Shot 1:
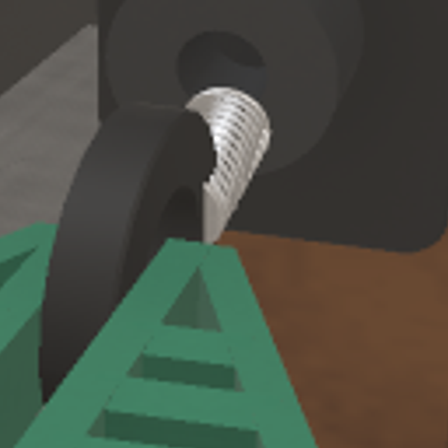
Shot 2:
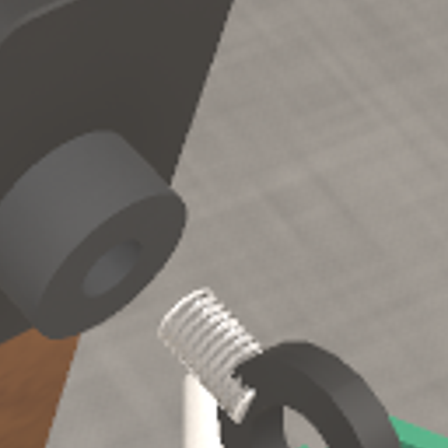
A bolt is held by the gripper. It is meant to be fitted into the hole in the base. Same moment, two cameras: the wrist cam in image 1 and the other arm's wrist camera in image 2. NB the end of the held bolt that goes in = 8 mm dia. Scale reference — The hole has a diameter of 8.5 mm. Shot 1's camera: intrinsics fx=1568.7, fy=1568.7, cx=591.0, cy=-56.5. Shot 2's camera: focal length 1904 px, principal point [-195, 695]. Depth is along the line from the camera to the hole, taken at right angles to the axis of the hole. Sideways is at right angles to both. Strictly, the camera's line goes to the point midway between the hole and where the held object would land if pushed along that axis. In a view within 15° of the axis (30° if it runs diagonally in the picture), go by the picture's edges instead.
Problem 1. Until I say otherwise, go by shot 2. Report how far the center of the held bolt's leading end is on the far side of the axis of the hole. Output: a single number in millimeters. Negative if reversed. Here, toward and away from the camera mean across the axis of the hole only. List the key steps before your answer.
Shot 2: tip at [183, 312], hole at [111, 268]
Shot 1: tip at [227, 126], hole at [221, 72]
Let g be the gap along the axis, d the offset away from shot 2's camera, and s the offset to the right in shot 2
s ≈ 2.6 mm
In shot 2 it looks 9.3 mm out along the axis: 0.91 g + 0.41 d = 9.3
In shot 1 it looks 3.0 mm across the axis (right is positive): 0.91 d + 0.42 s = 3.0
Solving: g = 9.3 mm, d = 2.1 mm
Answer: 2.1
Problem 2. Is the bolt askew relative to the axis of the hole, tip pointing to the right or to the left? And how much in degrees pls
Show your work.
Tip at [183, 312]
20 mm back along its center line: [296, 437]
If it were straight, that would be at [297, 435]
The difference has a component of 1.6 px to the left
At about 9.39 px/mm, that's 1.6 / 9.39 = 0.2 mm
Its tail end leans asin(0.2 / 20) = 1° that way, so its tip points to the right
Answer: 1 degree right
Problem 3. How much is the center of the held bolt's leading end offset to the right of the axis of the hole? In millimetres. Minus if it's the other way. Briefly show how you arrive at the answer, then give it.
Tip at [183, 312], hole at [111, 268]
Gap along the axis ≈ 9.3 mm
Pushed straight in, it lands at [133, 258]
Its miss has a component of 22.9 px to the right
Scale that way ≈ 8.97 px/mm
Offset = 22.9 / 8.97 = 2.6 mm
Answer: 2.6
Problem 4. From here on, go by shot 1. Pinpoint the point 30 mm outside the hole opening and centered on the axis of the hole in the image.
[101, 249]
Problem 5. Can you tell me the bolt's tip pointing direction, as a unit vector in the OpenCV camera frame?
[0.08, -0.37, 0.92]
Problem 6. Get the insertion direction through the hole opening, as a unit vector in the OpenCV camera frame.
[0.08, -0.36, 0.93]
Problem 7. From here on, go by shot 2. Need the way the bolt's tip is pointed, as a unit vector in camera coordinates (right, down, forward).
[-0.56, -0.76, 0.34]
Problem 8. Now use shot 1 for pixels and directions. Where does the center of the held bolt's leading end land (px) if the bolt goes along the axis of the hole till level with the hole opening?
[257, 78]
